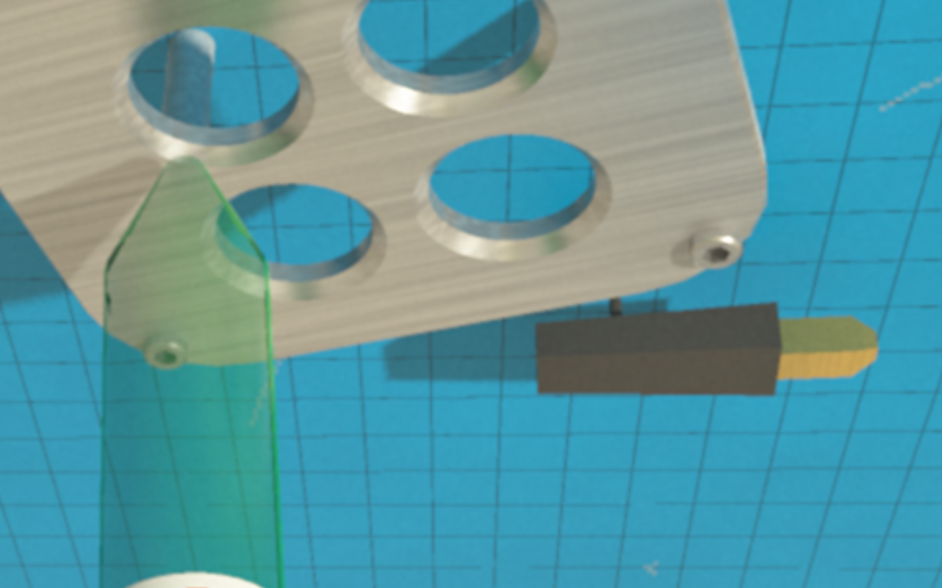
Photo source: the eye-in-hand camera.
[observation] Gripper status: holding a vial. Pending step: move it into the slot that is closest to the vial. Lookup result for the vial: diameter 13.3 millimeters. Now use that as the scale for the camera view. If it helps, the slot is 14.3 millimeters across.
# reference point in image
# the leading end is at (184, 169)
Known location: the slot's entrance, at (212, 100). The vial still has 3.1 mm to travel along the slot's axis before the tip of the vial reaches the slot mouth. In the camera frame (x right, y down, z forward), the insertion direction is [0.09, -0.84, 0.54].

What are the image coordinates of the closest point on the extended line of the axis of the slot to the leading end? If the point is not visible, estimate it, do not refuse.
(210, 128)
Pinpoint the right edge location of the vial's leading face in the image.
(204, 169)
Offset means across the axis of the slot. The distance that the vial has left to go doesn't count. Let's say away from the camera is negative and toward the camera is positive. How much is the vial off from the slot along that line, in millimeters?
-5.4 mm
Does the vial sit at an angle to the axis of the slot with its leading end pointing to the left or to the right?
left
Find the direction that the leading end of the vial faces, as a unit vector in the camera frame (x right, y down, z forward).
[0.01, -0.80, 0.59]
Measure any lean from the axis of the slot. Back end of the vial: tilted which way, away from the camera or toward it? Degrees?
Toward the camera, 4°
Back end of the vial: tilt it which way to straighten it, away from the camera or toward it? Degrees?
Away from the camera, 4°
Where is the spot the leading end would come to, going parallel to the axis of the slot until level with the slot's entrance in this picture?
(186, 141)
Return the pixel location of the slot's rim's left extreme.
(126, 93)
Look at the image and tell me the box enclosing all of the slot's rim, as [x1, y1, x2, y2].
[126, 38, 299, 157]
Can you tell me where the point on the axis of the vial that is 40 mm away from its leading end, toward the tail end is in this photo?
(191, 570)
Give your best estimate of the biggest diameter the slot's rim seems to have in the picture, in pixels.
173 px
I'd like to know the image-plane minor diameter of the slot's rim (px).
119 px
